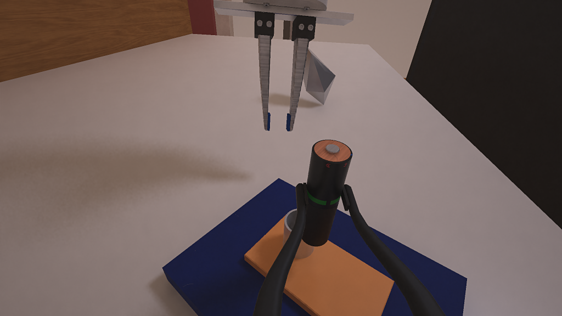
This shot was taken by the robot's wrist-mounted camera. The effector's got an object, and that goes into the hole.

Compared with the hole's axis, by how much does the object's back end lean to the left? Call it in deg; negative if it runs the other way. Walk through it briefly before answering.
Bottom at (314, 233)
50 mm back along its center line: (326, 174)
If it were straight, that would be at (325, 170)
The difference has a component of 1.9 px to the right
At about 2.04 px/mm, that's 1.9 / 2.04 = 0.9 mm
Its back end leans asin(0.9 / 50) = 1° that way, so its bottom points to the left
So: -1
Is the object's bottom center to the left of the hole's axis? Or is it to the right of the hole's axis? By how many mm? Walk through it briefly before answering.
Bottom at (314, 233), hole at (301, 221)
Gap along the axis ≈ 2.5 mm
Pushed straight in, it lands at (313, 236)
Its miss has a component of 14.2 px to the right
Scale that way ≈ 1.55 px/mm
Offset = 14.2 / 1.55 = 9.2 mm
So: Right, 9.2 mm
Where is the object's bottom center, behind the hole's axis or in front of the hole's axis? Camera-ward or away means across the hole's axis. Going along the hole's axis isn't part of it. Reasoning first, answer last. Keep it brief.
Bottom at (314, 233), hole at (301, 221)
Gap along the axis ≈ 2.5 mm
Pushed straight in, it lands at (313, 236)
Its miss has a component of 12.2 px toward the viewer
Scale that way ≈ 1.22 px/mm
Offset = 12.2 / 1.22 = 10.0 mm
So: In front
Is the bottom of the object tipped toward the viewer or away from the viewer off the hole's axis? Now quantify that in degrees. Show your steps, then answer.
Bottom at (314, 233)
50 mm back along its center line: (326, 174)
If it were straight, that would be at (325, 170)
The difference has a component of 4.0 px toward the viewer
At about 1.19 px/mm, that's 4.0 / 1.19 = 3.4 mm
Its back end leans asin(3.4 / 50) = 4° that way, so its bottom points away from the viewer
So: Away, 4°
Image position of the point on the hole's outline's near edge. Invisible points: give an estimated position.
(299, 233)
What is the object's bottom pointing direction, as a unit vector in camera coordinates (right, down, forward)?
[-0.04, 0.78, 0.62]
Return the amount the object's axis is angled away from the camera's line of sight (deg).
35°
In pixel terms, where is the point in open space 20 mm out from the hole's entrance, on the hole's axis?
(304, 199)
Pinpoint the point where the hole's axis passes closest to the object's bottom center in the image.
(301, 218)
